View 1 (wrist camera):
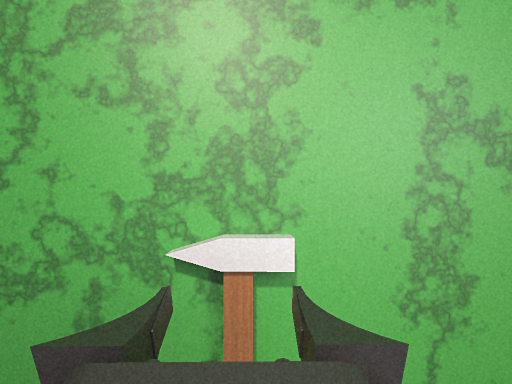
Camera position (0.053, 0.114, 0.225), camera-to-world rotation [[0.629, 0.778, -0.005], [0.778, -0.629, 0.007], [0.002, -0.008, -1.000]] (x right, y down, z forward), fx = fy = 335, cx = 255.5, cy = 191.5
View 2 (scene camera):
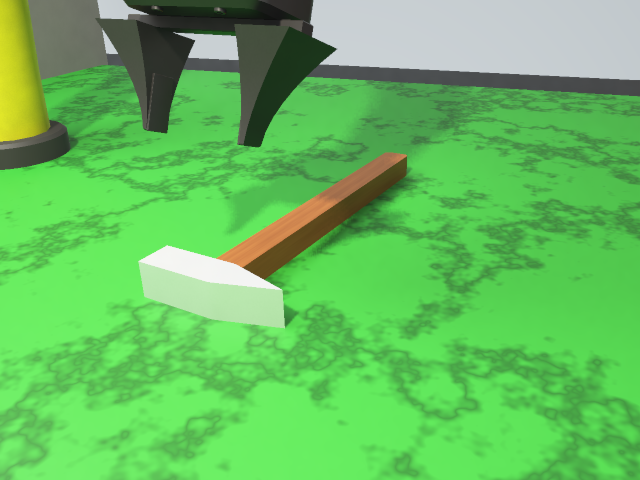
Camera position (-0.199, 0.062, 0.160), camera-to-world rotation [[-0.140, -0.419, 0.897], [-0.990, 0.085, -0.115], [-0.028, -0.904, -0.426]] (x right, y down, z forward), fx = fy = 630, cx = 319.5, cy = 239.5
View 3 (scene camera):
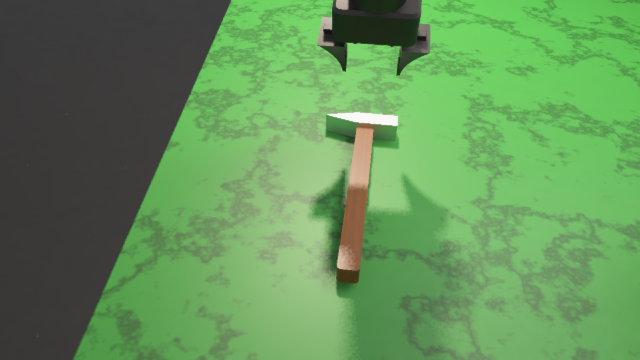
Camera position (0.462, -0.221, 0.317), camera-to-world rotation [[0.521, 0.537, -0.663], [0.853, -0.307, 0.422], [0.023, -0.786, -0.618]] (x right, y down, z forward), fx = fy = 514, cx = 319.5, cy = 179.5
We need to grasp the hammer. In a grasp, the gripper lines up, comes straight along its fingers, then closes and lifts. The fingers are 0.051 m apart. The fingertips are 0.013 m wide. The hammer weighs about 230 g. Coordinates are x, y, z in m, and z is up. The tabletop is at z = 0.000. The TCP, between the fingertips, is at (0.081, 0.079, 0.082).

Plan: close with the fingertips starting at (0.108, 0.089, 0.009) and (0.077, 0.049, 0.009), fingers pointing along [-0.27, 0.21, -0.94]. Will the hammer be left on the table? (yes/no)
no
